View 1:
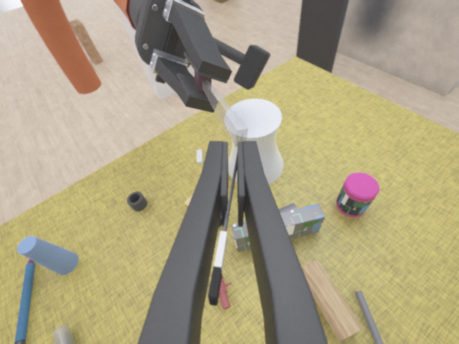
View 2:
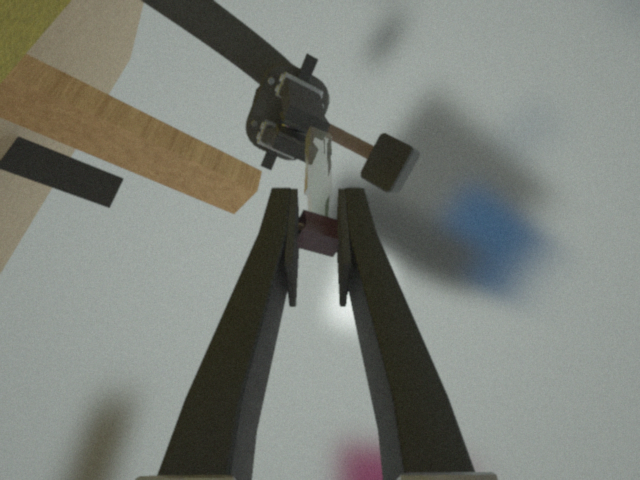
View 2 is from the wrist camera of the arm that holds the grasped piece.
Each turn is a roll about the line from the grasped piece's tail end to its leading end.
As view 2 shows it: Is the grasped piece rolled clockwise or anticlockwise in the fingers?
Clockwise

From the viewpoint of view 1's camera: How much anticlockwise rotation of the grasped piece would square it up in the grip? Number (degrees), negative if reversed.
-22

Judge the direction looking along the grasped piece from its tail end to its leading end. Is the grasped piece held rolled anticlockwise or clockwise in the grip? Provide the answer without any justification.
Clockwise

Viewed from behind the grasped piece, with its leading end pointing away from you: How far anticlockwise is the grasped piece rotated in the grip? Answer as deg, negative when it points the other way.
-22
